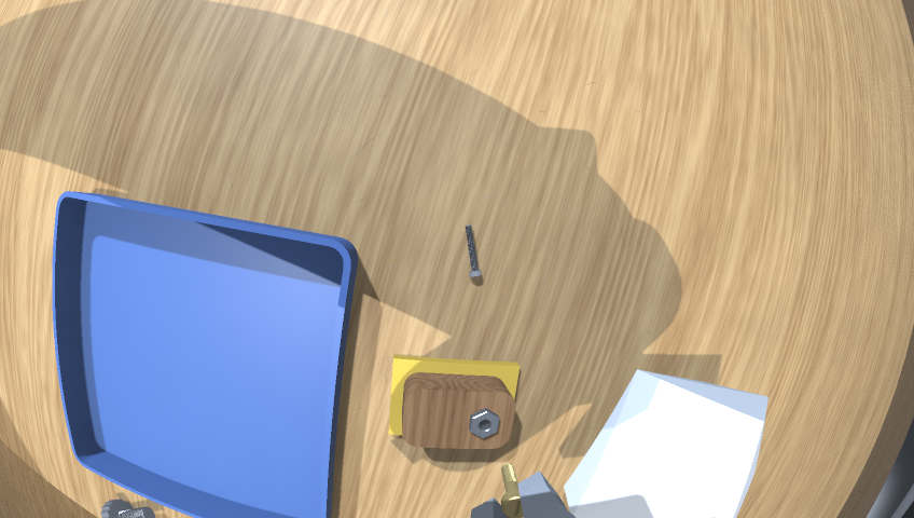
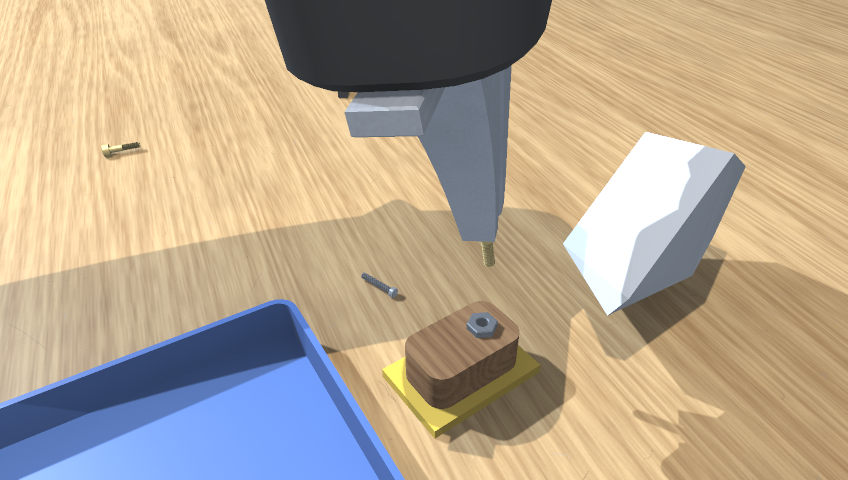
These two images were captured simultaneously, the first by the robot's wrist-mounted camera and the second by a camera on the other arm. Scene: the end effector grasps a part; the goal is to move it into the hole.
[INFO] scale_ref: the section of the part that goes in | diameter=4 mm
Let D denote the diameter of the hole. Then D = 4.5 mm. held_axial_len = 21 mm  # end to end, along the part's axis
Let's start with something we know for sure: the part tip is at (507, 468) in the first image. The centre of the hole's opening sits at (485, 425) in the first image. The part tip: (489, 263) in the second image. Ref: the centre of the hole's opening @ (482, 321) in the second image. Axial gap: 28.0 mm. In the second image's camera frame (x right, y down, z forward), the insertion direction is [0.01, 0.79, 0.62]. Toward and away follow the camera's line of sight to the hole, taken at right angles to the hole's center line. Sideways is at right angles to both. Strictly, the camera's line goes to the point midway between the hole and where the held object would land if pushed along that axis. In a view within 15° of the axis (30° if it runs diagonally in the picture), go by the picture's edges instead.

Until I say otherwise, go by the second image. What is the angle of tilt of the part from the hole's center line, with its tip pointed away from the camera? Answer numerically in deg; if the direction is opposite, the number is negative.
3

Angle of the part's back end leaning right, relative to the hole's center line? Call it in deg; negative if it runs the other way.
-9

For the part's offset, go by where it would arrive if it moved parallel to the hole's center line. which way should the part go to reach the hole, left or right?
left

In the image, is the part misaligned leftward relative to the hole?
No
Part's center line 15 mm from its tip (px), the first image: (513, 495)
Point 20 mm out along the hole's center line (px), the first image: (497, 454)
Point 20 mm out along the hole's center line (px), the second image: (485, 282)
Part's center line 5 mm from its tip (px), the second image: (488, 252)
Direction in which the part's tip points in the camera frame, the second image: [0.16, 0.76, 0.63]
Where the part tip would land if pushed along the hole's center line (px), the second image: (485, 320)
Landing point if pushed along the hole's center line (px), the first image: (488, 425)

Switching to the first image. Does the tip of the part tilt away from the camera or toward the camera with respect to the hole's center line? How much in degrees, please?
7° away
